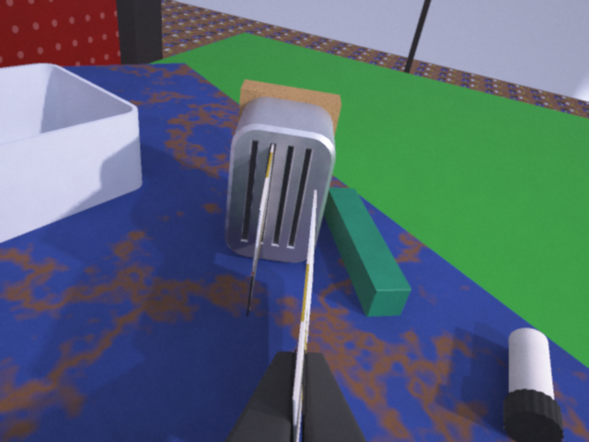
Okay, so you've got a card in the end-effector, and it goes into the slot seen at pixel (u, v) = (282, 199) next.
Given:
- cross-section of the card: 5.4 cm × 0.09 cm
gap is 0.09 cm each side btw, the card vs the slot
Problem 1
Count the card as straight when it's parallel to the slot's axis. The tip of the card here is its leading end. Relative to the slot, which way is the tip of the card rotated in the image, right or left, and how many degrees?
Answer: Right, 3 degrees
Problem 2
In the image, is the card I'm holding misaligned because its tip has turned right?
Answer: Yes
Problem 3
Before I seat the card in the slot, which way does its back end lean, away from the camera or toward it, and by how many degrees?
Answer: Away from the camera, by 6 degrees.
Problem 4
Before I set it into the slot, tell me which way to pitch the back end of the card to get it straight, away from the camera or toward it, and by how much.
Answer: Toward the camera by 6°
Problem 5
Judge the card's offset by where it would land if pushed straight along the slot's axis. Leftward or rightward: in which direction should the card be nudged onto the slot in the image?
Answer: Leftward
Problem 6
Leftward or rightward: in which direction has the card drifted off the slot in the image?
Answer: Rightward
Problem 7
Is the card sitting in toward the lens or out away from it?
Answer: out
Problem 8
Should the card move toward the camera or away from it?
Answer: toward
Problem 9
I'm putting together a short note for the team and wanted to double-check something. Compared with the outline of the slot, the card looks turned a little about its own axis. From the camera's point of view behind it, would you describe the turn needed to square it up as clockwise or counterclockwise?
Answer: Clockwise
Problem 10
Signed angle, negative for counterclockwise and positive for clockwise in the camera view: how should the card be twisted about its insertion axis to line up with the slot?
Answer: 8°
